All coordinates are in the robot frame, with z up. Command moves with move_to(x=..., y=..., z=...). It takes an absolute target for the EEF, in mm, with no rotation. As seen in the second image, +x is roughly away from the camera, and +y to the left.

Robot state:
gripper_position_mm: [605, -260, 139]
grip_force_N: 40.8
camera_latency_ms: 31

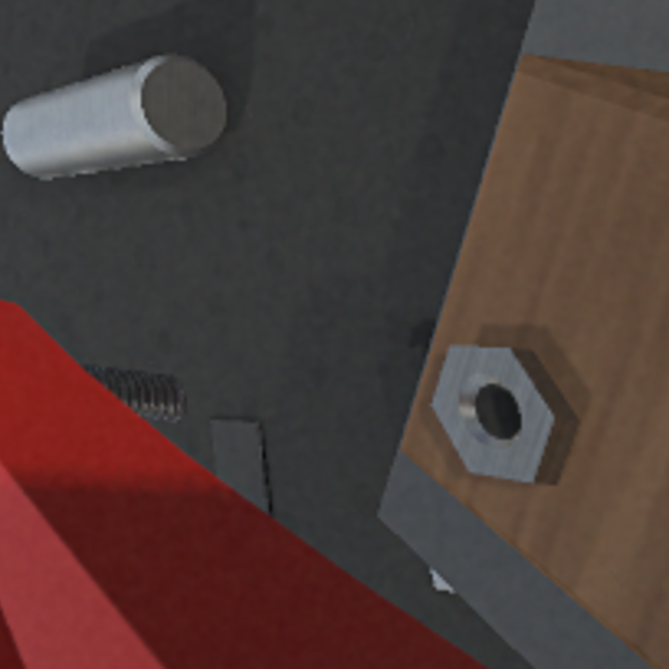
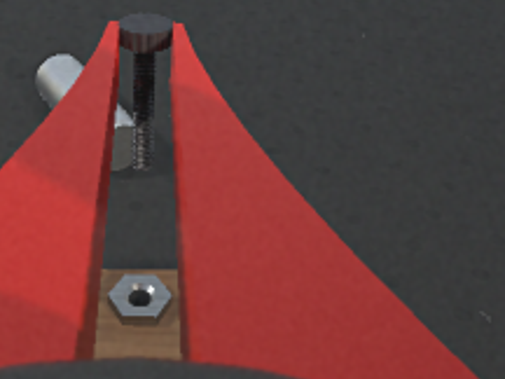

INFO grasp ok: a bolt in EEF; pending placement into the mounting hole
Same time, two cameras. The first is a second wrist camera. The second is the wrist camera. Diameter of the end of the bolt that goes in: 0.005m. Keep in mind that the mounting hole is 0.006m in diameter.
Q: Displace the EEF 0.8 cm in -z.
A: move_to(x=605, y=-260, z=131)
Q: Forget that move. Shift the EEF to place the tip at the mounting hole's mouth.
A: move_to(x=609, y=-260, z=99)
